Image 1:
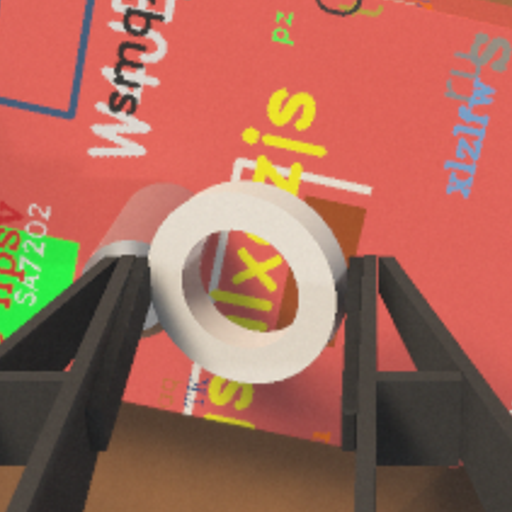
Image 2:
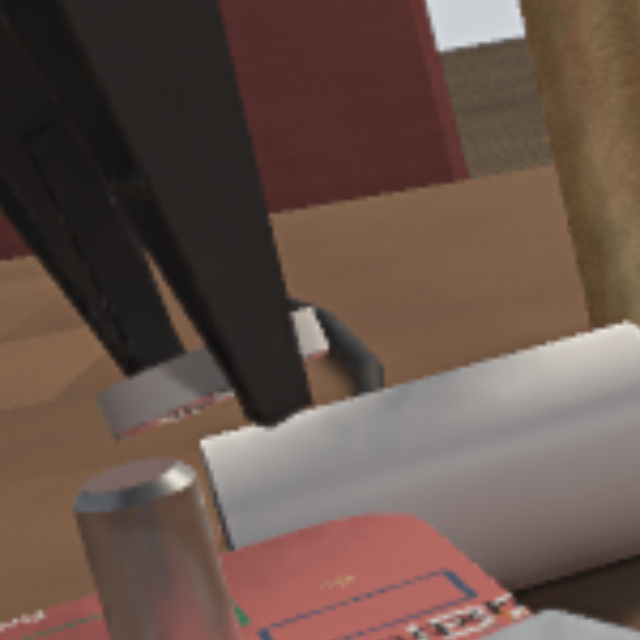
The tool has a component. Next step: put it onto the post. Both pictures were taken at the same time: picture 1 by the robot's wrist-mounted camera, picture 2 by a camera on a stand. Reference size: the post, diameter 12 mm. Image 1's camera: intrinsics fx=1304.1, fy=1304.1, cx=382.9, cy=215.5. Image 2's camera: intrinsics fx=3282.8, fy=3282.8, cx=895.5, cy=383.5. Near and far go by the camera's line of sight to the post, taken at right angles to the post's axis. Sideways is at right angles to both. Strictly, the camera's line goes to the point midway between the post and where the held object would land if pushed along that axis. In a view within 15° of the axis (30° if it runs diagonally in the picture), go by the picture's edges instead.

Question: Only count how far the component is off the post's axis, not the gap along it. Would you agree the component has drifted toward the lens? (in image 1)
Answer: Yes
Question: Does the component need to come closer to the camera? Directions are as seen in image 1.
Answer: No.
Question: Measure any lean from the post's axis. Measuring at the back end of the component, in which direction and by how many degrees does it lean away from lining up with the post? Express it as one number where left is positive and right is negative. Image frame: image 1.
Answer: +15°
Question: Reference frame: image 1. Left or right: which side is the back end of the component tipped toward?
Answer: Left
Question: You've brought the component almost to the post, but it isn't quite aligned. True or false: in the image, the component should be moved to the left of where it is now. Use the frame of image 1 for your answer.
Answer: True
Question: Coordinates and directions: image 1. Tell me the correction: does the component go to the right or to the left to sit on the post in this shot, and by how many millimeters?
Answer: To the left, 11.9 millimeters
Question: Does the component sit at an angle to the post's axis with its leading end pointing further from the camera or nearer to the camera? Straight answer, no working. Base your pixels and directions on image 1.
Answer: Nearer
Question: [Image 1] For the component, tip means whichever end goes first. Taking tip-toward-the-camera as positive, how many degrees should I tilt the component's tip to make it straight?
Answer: -9 degrees
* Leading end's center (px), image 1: [255, 275]
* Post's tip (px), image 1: [129, 294]
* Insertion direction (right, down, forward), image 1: [0.00, -0.29, 0.96]
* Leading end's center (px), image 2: [223, 396]
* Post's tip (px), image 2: [129, 474]
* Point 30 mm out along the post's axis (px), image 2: [44, 174]
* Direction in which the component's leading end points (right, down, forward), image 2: [0.39, 0.92, 0.04]
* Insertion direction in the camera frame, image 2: [0.20, 0.94, 0.28]
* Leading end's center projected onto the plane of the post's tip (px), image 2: [245, 478]
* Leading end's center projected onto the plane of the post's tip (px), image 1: [262, 251]
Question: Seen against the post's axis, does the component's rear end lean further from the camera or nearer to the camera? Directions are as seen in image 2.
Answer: Further
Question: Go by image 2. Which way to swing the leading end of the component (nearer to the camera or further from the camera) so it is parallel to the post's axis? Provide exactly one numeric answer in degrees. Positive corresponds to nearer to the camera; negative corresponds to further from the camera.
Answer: -16
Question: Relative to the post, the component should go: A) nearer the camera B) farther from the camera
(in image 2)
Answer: B
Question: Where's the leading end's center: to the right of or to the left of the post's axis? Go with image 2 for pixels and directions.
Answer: Right
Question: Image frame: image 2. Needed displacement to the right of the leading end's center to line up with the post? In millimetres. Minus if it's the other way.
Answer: -10.1
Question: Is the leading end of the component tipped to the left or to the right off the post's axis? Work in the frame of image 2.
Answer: Right
